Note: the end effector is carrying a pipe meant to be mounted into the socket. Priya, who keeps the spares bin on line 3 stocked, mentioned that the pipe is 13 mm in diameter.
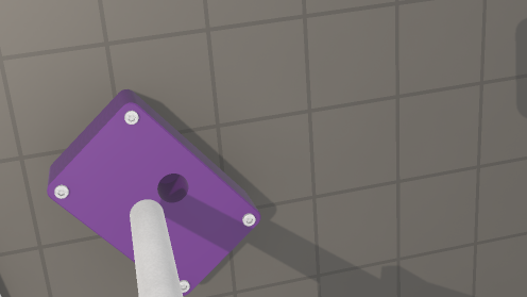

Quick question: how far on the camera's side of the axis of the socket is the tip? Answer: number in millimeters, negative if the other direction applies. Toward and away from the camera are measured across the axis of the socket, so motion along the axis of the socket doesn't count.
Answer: 4.5
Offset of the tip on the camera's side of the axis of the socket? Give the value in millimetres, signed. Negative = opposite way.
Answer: 4.5
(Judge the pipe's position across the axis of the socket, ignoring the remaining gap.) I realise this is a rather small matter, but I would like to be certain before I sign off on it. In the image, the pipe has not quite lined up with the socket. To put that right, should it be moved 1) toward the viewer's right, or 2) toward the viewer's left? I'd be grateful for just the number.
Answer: 1
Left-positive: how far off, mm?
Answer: 13.4 mm
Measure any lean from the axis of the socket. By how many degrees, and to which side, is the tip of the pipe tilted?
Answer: 2° to the right
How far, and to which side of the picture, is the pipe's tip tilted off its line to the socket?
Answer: 2° to the right
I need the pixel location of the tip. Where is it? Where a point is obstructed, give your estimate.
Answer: (146, 214)
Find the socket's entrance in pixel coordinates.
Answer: (173, 188)
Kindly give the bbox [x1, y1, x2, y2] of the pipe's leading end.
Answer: [129, 199, 163, 230]
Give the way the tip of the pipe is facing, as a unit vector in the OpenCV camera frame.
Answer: [-0.15, -0.31, 0.94]
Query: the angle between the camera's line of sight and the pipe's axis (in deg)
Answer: 27
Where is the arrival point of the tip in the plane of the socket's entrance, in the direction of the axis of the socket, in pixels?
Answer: (140, 188)
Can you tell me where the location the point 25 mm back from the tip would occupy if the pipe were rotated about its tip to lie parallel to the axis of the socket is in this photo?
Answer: (154, 245)
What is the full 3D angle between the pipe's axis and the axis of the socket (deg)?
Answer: 2
